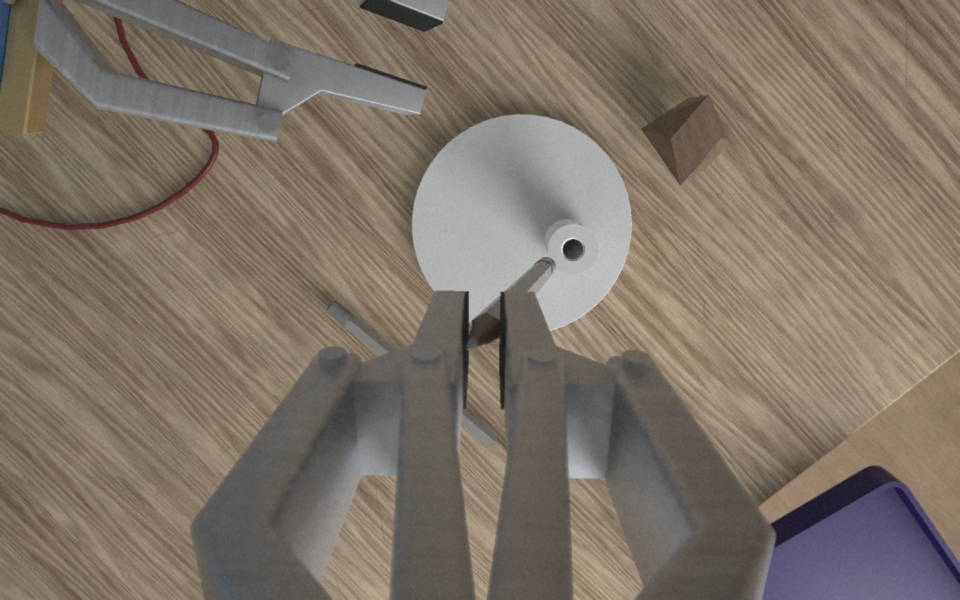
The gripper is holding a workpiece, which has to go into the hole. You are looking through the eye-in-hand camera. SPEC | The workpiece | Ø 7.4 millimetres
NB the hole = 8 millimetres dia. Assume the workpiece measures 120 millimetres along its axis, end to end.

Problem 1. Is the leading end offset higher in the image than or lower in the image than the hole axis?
Lower
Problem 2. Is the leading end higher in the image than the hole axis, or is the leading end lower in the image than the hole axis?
Lower
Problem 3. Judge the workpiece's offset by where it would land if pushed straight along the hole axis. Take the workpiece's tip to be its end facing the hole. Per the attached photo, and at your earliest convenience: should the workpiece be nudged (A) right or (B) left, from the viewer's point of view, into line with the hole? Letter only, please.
A
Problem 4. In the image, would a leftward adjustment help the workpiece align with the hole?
No
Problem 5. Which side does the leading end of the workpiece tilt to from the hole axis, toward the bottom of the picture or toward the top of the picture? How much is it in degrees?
Up, 1 deg
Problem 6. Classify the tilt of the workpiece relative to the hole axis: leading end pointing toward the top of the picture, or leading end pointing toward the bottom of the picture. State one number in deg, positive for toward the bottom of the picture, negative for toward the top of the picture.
-1
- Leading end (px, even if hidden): [546, 266]
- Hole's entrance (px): [573, 249]
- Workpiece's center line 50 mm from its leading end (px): [525, 288]
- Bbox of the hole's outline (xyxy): [562, 239, 583, 259]
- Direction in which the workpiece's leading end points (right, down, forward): [0.23, -0.19, 0.96]
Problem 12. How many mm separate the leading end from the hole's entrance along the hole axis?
Unclear when looking along the axis: about 0 to 23 mm. A side view would help.
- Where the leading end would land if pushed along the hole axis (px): [545, 262]
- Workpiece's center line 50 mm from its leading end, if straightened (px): [552, 286]
